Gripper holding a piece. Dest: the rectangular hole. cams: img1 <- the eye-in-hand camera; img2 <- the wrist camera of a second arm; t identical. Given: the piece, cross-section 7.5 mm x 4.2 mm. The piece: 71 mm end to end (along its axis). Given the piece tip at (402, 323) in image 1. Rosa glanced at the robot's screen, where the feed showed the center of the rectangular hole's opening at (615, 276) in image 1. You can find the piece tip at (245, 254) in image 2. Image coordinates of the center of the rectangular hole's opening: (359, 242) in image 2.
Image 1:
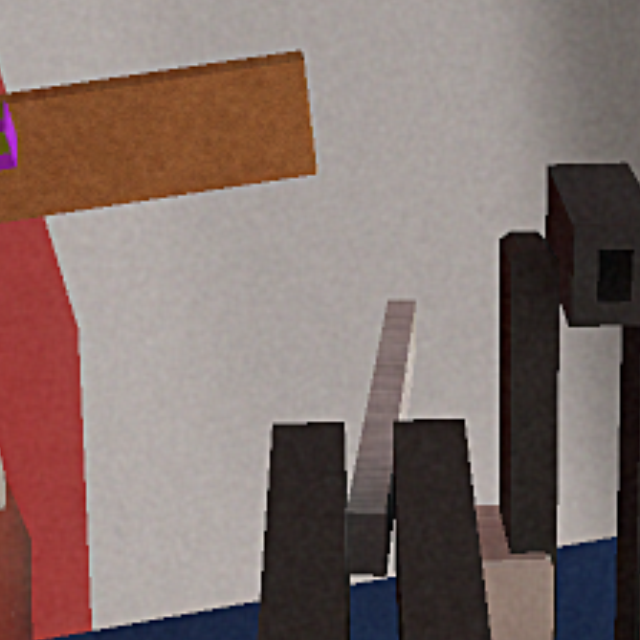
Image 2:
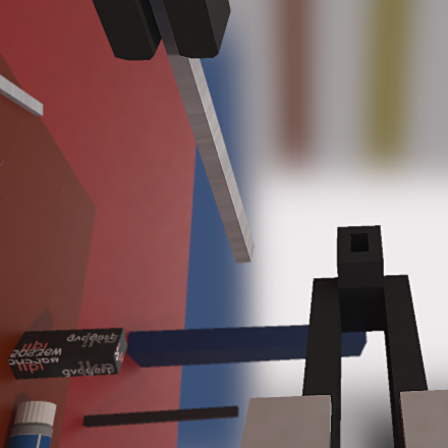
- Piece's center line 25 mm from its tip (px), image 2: (221, 177)
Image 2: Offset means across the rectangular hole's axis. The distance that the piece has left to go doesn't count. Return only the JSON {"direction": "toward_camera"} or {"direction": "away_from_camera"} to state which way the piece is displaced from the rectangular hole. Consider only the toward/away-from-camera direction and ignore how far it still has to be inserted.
{"direction": "toward_camera"}
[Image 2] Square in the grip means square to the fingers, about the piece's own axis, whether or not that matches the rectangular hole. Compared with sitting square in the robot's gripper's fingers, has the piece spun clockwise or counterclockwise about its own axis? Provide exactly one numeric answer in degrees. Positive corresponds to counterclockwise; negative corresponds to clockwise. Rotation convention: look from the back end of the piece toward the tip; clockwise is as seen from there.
0
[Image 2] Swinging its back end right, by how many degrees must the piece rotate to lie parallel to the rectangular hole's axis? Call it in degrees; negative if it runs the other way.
4
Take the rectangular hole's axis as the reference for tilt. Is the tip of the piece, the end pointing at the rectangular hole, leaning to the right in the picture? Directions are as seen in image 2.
Yes
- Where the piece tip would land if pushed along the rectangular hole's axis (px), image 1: (401, 318)
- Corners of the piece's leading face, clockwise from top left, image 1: (387, 300), (415, 300), (416, 347), (388, 346)
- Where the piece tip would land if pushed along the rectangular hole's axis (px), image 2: (247, 260)
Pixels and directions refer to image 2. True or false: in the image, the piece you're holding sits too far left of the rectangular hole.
True
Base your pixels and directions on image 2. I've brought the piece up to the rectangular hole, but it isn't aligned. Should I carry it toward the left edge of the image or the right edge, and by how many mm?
The right edge, 33 mm
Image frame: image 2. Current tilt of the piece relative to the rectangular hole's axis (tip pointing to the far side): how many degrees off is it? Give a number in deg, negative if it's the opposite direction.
-4
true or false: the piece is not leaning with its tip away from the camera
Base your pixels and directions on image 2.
true
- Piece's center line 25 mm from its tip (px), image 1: (392, 384)
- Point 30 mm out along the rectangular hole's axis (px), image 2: (355, 153)
